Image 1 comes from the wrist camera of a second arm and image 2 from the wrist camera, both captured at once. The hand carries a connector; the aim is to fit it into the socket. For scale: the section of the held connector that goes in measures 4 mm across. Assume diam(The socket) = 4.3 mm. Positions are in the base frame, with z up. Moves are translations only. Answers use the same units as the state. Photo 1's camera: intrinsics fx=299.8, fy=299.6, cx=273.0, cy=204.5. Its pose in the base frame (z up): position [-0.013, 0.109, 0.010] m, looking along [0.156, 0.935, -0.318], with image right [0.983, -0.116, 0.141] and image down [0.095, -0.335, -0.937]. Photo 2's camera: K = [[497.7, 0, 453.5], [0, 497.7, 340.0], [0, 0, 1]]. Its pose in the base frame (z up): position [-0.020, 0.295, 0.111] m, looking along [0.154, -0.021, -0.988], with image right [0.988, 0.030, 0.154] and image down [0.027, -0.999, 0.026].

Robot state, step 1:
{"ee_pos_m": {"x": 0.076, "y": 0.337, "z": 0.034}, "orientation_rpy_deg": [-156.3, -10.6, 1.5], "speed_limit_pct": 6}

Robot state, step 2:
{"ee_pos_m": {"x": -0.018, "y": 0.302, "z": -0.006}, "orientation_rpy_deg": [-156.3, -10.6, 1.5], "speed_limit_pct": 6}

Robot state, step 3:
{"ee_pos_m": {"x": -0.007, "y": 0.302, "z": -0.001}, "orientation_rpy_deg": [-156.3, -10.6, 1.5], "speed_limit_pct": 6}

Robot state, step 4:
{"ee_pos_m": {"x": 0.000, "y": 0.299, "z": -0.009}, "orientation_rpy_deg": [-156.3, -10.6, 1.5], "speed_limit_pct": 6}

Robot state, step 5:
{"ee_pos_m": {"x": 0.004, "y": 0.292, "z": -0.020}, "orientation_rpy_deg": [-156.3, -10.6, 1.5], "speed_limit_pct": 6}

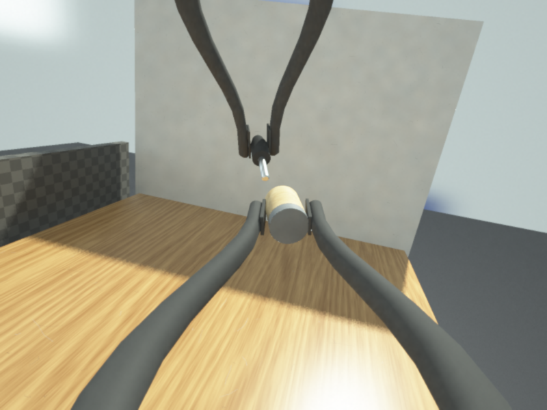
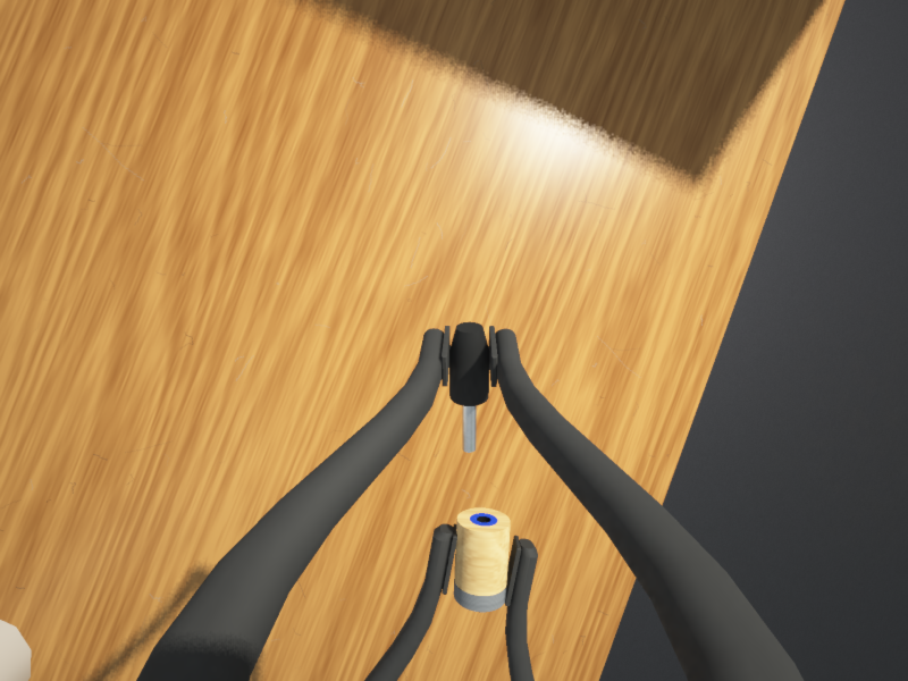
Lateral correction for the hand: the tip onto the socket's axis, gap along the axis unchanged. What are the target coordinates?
{"x": 0.010, "y": 0.292, "z": -0.023}
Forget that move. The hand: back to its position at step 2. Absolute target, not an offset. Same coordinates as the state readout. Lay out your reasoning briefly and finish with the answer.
Now at {"x": 0.004, "y": 0.292, "z": -0.020}
Move by {"x": -0.022, "y": 0.010, "z": 0.014}
x: 0.004 - 0.022 = -0.018
y: 0.292 + 0.010 = 0.302
z: -0.020 + 0.014 = -0.006
Answer: {"x": -0.018, "y": 0.302, "z": -0.006}
